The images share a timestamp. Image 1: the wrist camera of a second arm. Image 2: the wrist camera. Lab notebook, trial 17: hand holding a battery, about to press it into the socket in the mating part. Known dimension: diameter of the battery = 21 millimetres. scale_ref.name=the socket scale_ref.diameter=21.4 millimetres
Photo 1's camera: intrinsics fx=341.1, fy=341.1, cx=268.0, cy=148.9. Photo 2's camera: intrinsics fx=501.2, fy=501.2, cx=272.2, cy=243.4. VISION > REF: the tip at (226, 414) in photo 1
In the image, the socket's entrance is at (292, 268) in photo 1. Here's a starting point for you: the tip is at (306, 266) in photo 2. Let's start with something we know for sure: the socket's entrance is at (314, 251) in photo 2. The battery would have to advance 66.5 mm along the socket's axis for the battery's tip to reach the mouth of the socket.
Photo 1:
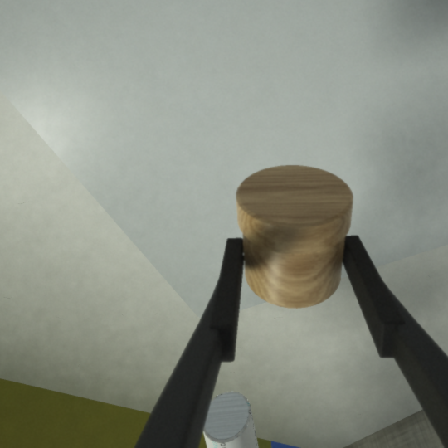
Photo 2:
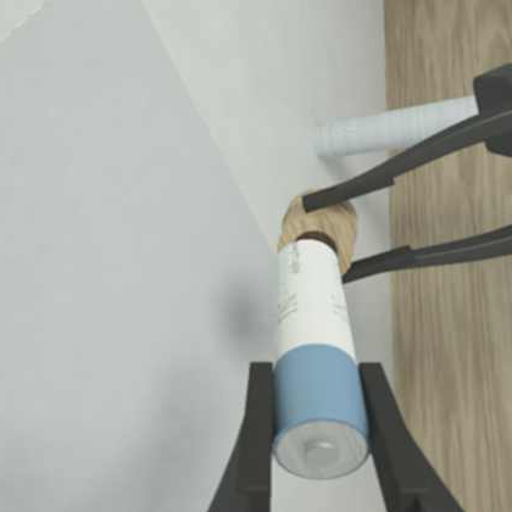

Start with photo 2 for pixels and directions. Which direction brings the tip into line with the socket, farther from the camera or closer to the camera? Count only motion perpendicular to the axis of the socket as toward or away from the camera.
farther
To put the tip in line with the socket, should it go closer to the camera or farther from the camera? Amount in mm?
farther, 30.8 mm
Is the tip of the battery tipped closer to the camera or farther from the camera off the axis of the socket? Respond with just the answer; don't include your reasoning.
closer
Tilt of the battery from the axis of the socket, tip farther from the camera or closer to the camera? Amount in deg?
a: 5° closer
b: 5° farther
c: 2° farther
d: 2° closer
d
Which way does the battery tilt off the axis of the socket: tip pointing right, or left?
left
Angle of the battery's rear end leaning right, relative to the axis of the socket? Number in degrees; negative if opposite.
10
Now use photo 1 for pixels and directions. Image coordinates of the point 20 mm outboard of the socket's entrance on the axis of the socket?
(291, 307)
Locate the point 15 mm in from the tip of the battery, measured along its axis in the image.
(232, 440)
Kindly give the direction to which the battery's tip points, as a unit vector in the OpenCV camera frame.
[-0.13, -0.95, -0.28]
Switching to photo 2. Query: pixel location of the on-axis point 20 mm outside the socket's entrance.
(310, 273)
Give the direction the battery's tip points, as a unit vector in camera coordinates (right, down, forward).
[0.01, -0.52, 0.85]
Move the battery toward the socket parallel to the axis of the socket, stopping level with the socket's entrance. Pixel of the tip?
(323, 192)
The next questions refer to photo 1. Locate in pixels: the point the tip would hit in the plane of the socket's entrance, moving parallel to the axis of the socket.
(214, 298)
